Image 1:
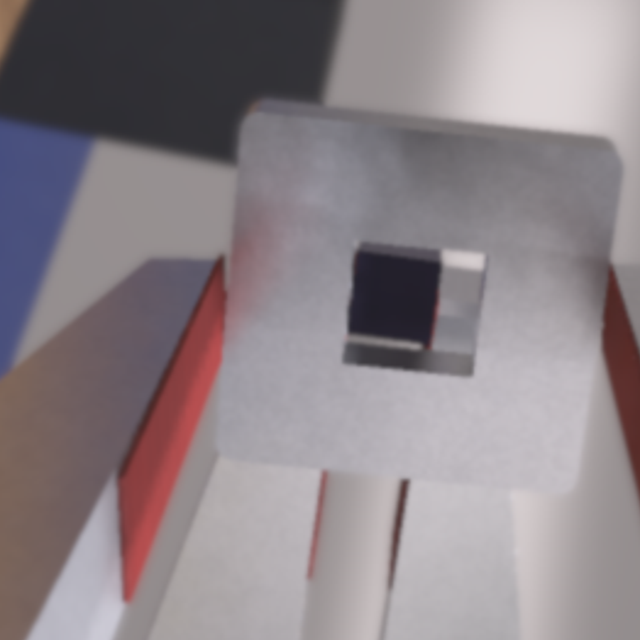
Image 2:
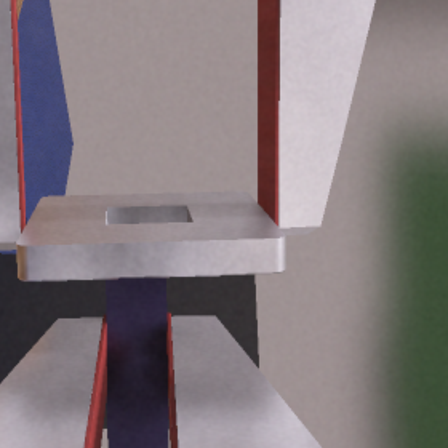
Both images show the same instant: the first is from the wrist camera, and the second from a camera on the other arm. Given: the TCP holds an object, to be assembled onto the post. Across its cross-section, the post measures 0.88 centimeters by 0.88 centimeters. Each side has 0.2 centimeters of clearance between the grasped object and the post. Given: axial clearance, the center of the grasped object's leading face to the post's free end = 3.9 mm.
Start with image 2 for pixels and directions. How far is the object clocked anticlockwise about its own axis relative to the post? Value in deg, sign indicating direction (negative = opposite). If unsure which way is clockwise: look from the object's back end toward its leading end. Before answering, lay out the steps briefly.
Across its leading end, its midline runs from (31, 249) to (264, 242)
Matched to the post, that would run from (32, 248) to (265, 243)
So it's rolled about 2° anticlockwise
Final answer: 2
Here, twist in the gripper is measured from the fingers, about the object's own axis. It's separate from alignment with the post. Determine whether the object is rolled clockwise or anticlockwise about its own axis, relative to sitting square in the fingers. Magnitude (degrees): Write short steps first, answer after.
Across its leading end, its midline runs from (31, 249) to (264, 242)
Square in the fingers, that would run from (30, 252) to (261, 239)
So it's rolled about 6° clockwise
Final answer: Clockwise, 6°
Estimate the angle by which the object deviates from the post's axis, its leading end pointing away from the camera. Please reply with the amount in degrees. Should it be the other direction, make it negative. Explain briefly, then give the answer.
If it were straight, the object would be seen about 88° from end-on
It's seen about 76° from end-on
Its back end leans 88 - 76 = 12° nearer to the camera, so its leading end points further from the camera
Final answer: 12
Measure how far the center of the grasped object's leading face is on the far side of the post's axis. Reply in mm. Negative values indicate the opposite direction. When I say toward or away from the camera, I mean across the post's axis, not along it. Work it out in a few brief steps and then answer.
Image 2: leading end at (148, 245), post at (136, 272)
Image 1: leading end at (415, 288), post at (394, 298)
Let g be the gap along the axis, d the offset away from image 2's camera, and s the offset to the right in image 2
s ≈ 1.9 mm
In image 2 it looks 4.0 mm out along the axis: 1.0 g + 0.07 d = 4.0
In image 1 it looks -1.1 mm out along the axis: 0.23 g - 0.97 d + 0.08 s = -1.1
Solving: g = 3.8 mm, d = 2.2 mm
Final answer: 2.2
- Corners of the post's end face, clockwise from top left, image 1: (358, 250), (443, 262), (430, 346), (345, 334)
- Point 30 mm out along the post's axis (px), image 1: (390, 389)
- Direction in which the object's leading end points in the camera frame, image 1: [0.01, -0.22, 0.98]
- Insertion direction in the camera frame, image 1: [-0.03, -0.02, 1.00]
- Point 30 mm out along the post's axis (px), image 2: (134, 75)
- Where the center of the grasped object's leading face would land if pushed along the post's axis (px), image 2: (149, 271)
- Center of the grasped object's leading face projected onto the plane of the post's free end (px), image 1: (415, 279)
